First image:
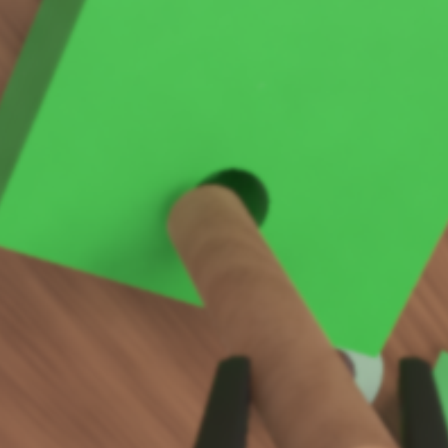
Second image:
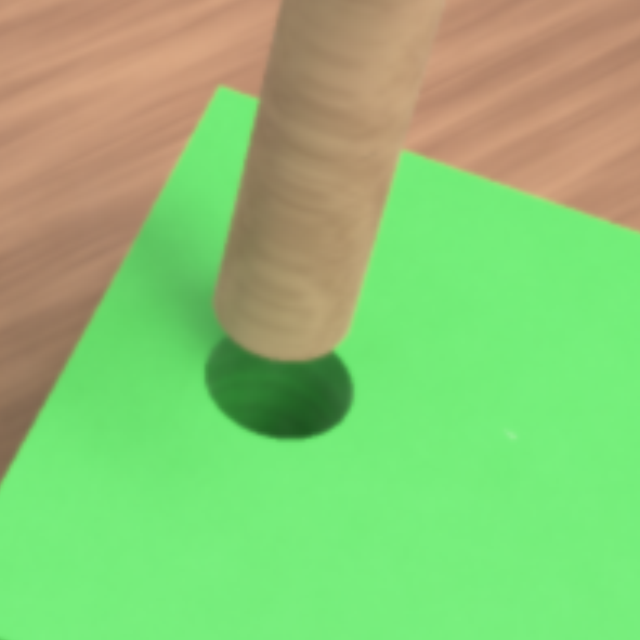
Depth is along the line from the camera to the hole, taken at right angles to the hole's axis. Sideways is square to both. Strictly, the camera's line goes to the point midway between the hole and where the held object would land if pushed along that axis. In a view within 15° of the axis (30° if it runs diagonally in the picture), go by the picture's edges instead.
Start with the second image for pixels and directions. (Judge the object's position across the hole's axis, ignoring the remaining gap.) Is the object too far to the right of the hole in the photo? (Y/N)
N
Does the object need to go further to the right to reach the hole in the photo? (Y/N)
Y
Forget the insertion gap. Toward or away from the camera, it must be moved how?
Toward the camera
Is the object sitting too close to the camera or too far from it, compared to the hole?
Too far
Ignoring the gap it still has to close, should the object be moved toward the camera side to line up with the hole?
Yes
